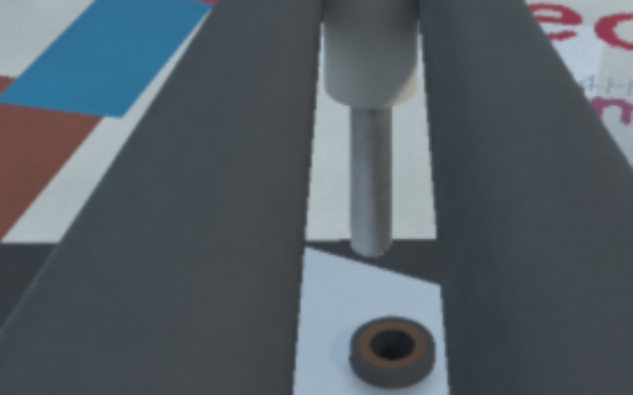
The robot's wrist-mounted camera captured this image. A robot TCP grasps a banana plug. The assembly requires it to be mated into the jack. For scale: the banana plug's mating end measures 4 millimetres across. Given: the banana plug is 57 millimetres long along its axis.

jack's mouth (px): (392,344)
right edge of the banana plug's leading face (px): (385,247)
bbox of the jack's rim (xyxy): [369, 329, 415, 360]
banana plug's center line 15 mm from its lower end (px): (371,112)
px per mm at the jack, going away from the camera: 6.9
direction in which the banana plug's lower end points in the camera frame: [-0.01, 0.93, 0.37]
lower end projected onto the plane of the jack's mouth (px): (371,346)
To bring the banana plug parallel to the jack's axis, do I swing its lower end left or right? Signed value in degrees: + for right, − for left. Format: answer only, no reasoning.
0
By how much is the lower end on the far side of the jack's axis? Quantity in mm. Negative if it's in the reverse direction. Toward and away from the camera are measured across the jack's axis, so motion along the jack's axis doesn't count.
0
